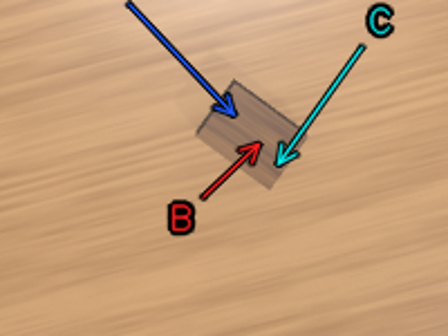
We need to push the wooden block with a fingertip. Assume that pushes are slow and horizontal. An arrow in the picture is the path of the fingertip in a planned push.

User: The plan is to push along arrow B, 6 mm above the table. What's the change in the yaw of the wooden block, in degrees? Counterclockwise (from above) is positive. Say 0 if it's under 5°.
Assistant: 31
